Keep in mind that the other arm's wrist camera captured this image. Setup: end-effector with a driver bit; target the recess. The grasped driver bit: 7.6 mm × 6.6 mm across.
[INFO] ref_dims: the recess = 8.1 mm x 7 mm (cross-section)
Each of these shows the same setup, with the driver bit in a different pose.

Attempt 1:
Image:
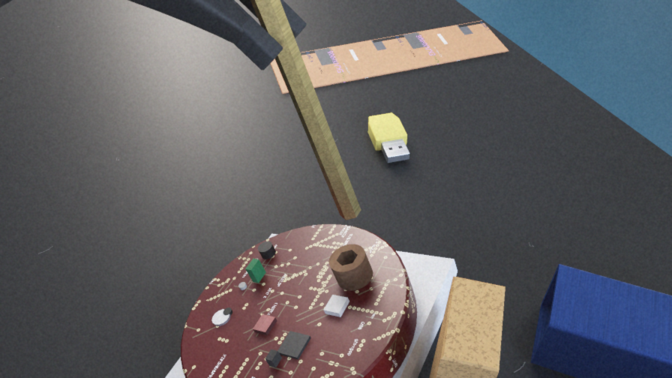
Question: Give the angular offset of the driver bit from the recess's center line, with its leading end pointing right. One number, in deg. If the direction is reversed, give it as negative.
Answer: 0.0
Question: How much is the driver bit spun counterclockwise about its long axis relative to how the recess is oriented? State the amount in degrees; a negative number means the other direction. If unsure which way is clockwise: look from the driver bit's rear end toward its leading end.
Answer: -0.5
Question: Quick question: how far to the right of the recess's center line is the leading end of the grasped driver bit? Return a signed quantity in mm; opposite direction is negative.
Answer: 7.4
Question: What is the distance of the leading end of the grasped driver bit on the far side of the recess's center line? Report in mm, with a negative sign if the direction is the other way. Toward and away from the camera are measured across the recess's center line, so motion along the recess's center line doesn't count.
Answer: 1.5
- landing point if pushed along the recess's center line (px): (364, 247)

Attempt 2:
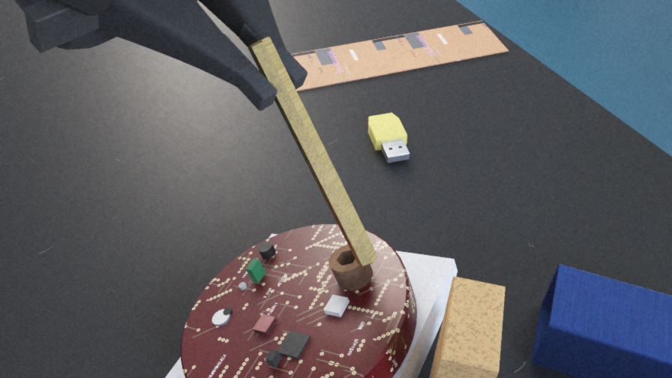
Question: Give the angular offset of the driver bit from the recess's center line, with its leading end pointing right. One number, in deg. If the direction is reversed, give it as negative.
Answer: 3.8
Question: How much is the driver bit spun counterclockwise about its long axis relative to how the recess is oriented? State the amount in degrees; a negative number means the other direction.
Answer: 1.9
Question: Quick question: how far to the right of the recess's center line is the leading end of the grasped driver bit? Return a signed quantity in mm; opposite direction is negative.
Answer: 6.5
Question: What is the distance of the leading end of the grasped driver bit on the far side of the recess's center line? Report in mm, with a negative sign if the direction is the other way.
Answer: -9.5
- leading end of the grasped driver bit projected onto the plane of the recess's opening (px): (370, 267)

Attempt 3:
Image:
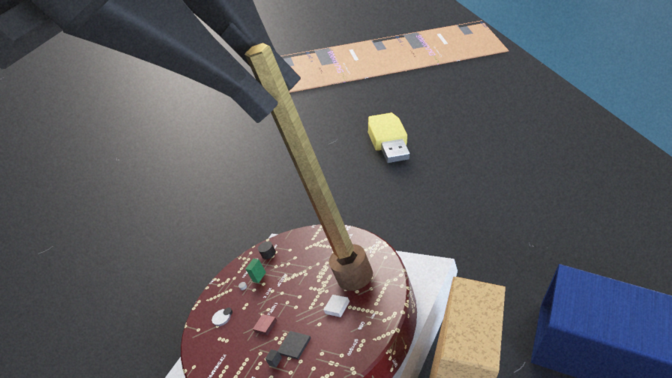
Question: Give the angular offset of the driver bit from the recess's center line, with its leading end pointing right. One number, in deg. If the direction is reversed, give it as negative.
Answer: 0.0
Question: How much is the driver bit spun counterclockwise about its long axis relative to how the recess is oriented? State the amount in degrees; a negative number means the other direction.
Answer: 0.0
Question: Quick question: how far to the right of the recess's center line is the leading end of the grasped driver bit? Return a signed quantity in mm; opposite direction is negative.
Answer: 0.0
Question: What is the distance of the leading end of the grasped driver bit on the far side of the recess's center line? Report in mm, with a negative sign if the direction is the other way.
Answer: 0.0
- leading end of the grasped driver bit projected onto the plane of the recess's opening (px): (346, 257)

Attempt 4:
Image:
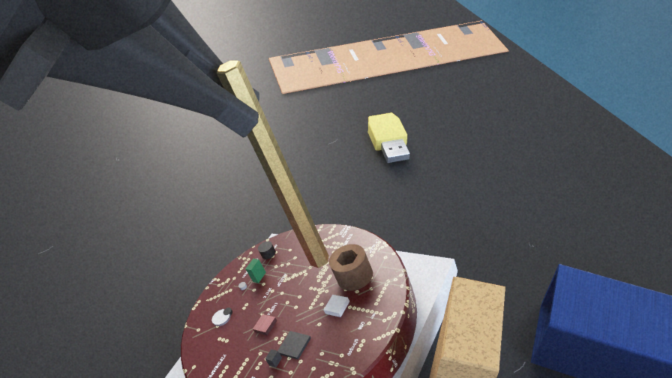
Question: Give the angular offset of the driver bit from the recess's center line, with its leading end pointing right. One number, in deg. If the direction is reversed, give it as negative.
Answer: 0.0
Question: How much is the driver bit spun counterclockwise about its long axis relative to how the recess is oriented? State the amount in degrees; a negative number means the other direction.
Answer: 22.3
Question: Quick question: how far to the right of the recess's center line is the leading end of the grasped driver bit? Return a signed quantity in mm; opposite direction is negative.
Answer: -9.5
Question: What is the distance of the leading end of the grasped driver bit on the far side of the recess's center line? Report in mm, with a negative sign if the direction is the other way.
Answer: 4.1
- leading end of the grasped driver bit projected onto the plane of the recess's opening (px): (320, 261)

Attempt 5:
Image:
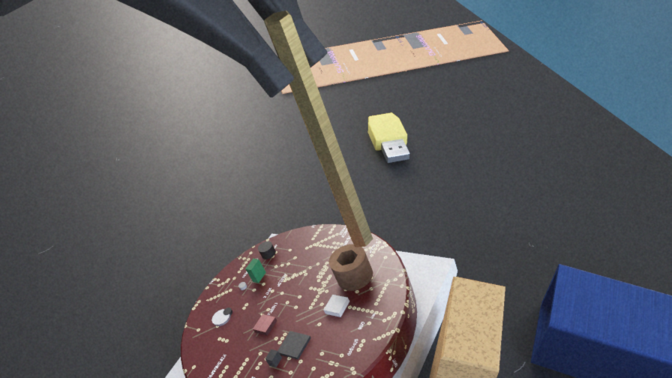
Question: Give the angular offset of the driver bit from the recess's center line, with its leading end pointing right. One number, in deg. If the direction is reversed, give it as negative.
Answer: -0.6
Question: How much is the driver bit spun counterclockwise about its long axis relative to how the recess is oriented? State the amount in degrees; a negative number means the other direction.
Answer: -14.4
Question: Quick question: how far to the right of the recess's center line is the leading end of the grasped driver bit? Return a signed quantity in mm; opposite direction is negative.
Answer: 7.4
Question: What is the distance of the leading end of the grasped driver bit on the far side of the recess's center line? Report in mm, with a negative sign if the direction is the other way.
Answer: -10.0
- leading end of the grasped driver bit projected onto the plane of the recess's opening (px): (373, 267)

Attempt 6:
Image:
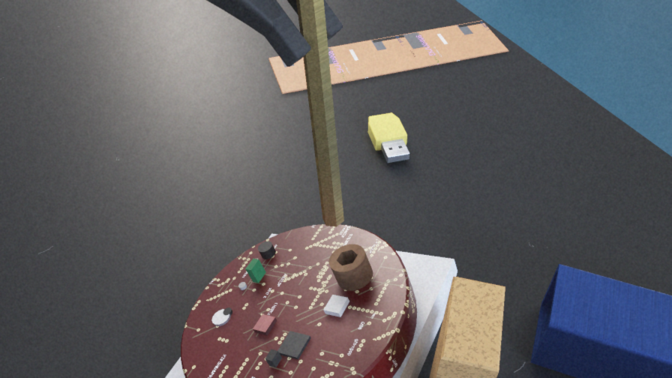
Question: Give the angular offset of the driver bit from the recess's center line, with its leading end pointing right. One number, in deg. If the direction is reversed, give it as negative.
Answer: -13.0
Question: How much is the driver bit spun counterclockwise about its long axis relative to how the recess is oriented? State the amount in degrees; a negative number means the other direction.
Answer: -13.8
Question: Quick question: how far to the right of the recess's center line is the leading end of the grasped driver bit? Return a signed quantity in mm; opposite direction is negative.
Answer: 0.8
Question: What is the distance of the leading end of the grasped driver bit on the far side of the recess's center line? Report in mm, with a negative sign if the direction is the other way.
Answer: 1.6
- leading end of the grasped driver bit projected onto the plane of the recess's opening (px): (347, 254)

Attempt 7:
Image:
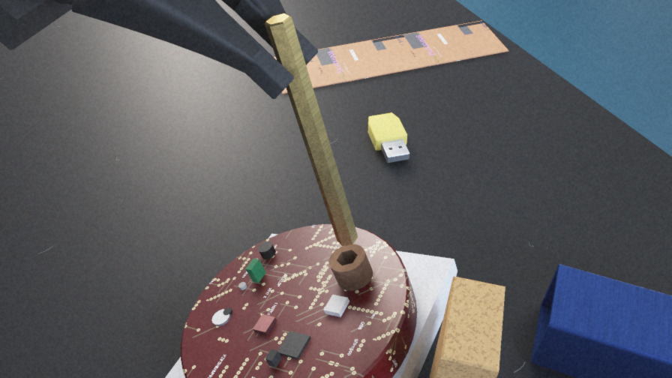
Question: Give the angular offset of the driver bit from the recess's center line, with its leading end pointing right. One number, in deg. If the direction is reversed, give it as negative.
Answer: -3.9
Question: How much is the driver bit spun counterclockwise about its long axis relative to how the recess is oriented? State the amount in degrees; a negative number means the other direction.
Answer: -3.1
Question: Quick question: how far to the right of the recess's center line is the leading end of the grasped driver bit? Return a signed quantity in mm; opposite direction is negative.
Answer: 2.8
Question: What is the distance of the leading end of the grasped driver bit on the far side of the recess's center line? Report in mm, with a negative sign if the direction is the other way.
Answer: -2.6
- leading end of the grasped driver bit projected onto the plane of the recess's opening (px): (355, 259)

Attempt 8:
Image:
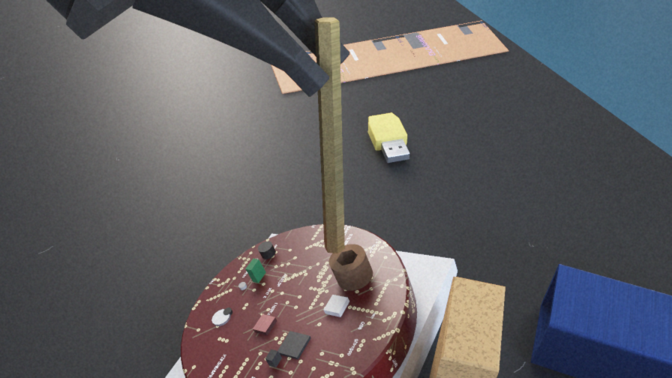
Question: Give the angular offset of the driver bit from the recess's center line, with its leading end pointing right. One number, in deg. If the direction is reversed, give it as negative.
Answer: -18.2
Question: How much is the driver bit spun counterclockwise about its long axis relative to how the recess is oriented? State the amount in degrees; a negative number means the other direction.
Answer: -12.9
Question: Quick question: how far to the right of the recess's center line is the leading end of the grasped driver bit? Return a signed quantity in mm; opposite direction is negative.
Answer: -2.8
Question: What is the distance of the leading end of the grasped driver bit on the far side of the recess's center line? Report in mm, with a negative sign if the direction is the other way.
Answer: 3.1
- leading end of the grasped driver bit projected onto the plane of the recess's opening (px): (337, 255)
